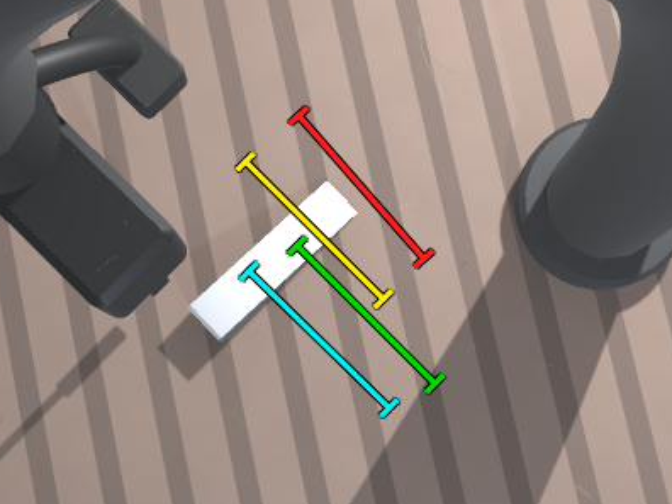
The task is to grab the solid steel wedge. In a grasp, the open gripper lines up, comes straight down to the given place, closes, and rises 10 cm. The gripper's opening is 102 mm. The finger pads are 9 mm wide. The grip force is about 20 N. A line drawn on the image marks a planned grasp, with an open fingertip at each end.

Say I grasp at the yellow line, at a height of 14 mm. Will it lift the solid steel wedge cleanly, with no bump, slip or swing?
No.
